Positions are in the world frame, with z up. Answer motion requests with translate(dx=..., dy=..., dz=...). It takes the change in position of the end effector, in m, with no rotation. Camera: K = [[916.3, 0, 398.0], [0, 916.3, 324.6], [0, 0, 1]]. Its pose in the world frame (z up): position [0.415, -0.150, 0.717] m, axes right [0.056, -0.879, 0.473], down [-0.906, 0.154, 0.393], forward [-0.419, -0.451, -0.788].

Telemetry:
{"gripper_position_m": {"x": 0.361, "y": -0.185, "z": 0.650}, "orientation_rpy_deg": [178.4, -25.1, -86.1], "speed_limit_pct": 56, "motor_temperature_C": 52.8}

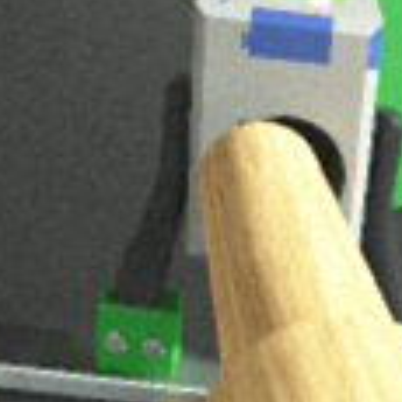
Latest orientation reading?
[178.4, -25.1, -86.1]
